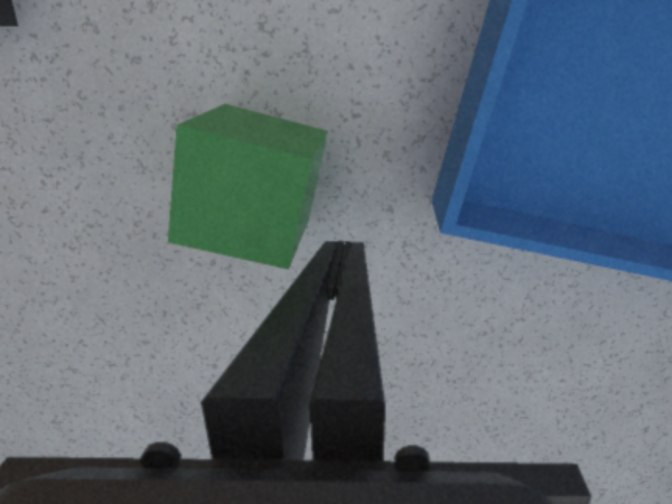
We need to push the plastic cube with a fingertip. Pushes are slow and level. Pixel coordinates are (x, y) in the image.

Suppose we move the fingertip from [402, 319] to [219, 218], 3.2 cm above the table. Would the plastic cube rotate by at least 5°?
Yes
